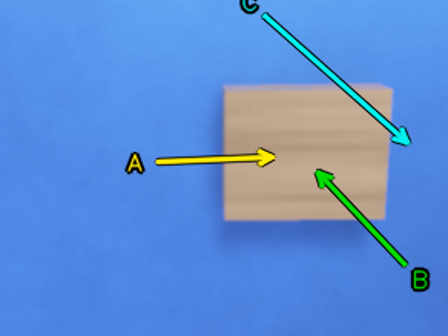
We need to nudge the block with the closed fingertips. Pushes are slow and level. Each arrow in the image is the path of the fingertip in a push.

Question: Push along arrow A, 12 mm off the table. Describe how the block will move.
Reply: It slides along with almost no turn.
